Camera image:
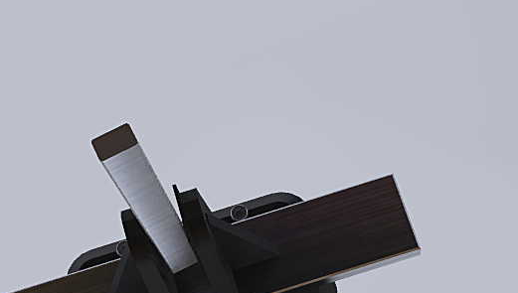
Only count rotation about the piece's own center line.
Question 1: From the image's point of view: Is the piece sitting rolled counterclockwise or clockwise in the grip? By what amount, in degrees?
10 deg counterclockwise
